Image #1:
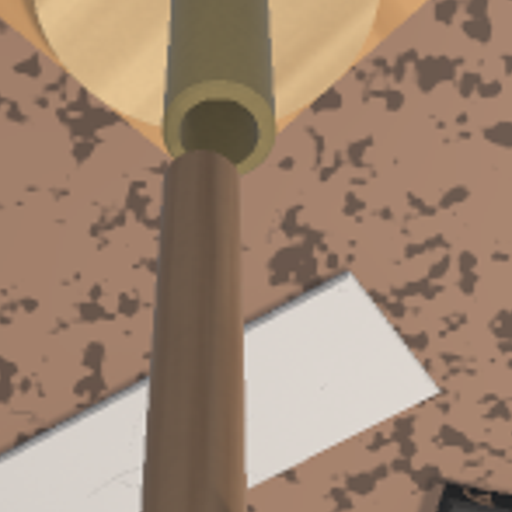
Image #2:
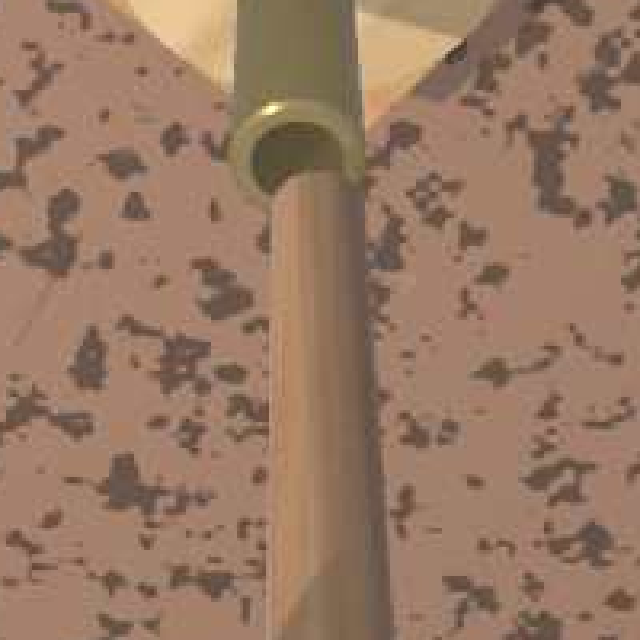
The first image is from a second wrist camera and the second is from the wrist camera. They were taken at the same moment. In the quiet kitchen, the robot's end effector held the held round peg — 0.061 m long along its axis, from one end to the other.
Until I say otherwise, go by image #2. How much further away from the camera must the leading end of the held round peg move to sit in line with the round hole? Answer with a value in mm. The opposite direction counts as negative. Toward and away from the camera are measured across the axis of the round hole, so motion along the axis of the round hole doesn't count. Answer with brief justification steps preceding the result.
Image #2: tip at [318, 210], round hole at [297, 162]
Image #1: tip at [201, 183], round hole at [219, 133]
Let g be the gap along the axis, d the offset away from image #2's camera, and s the offset to the right in image #2
s ≈ 1.3 mm
In image #2 it looks 3.0 mm out along the axis: 0.57 g + 0.82 d - 0.01 s = 3.0
In image #1 it looks 3.8 mm out along the axis: 0.54 g - 0.84 d + 0.01 s = 3.8
Solving: g = 6.1 mm, d = -0.6 mm
Answer: 0.6
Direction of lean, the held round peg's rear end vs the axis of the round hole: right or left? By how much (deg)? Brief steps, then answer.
Tip at [318, 210]
30 mm back along its center line: [329, 597]
If it were straight, that would be at [329, 597]
The difference has a component of 0.0 px left
At about 21.06 px/mm, that's 0.0 / 21.06 = 0.0 mm
Its rear end leans asin(0.0 / 30) = 0° that way
Answer: 0°
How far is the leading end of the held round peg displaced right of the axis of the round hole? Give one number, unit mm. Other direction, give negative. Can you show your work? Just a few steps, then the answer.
Tip at [318, 210], round hole at [297, 162]
Gap along the axis ≈ 6.1 mm
Pushed straight in, it lands at [316, 154]
Its miss has a component of 19.3 px right
Scale that way ≈ 14.98 px/mm
Offset = 19.3 / 14.98 = 1.3 mm
Answer: 1.3
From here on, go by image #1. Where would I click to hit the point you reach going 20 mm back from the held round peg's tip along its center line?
[197, 369]
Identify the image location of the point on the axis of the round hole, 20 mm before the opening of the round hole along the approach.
[218, 298]
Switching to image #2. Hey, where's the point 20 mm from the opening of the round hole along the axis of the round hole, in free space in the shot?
[299, 371]
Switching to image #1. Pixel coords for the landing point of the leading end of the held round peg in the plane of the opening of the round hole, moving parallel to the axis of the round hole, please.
[203, 139]
